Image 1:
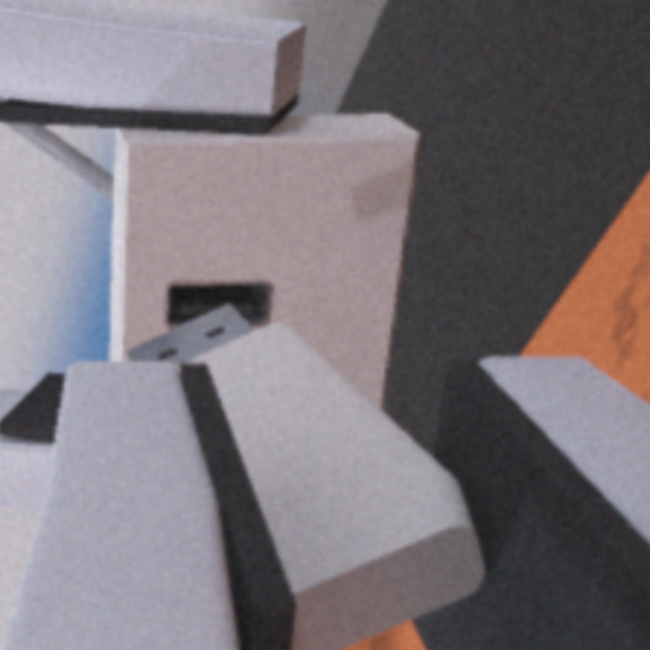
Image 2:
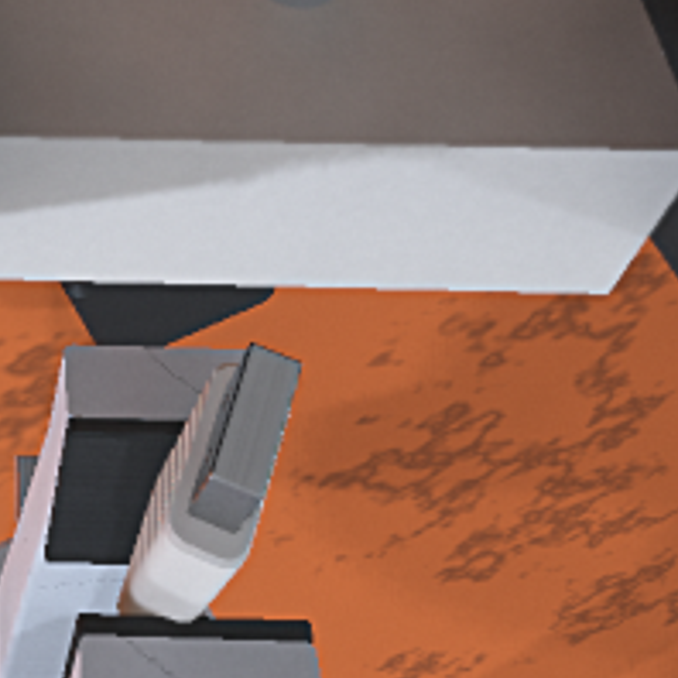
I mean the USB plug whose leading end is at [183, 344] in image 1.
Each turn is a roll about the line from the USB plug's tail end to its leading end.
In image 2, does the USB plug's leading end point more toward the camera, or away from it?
toward

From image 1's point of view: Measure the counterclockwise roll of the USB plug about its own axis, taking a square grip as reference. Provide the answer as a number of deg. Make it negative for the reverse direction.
22.0

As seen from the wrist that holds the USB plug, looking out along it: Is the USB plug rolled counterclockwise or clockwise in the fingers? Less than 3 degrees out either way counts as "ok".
counterclockwise

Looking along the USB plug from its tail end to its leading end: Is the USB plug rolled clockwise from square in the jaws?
no

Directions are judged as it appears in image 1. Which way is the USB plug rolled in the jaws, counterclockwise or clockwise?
counterclockwise

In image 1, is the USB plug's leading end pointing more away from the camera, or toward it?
away
